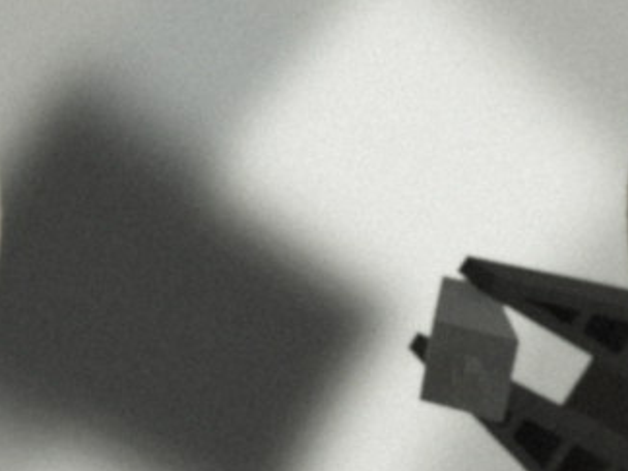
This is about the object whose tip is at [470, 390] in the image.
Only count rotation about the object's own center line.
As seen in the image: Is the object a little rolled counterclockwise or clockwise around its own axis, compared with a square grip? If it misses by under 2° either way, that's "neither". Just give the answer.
Counterclockwise
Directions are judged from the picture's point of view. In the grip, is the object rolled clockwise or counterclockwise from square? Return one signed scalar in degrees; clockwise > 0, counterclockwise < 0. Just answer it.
-20
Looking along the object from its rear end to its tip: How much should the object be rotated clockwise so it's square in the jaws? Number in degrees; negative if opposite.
-20
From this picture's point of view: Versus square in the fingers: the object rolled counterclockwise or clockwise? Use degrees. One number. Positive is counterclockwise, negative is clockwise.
20
